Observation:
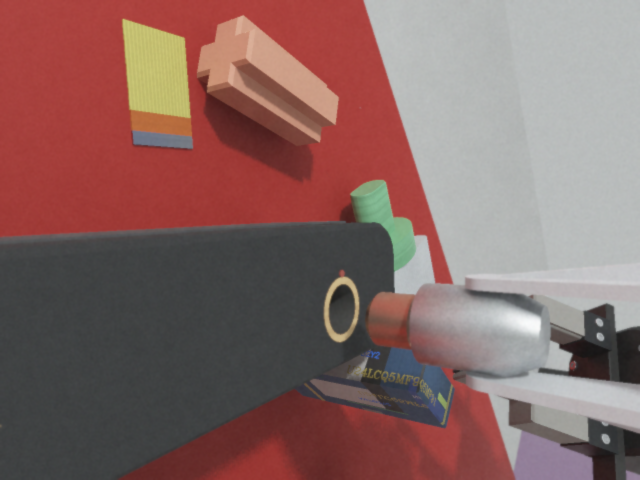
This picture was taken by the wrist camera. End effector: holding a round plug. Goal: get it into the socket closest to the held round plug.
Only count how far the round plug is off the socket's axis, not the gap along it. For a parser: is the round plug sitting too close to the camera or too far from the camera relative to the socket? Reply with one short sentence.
It is too close to the camera.

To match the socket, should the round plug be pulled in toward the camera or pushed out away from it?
Pushed out

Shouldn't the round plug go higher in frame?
Yes

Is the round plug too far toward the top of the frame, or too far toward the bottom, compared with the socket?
Too far toward the bottom

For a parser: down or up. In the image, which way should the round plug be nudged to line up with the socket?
up
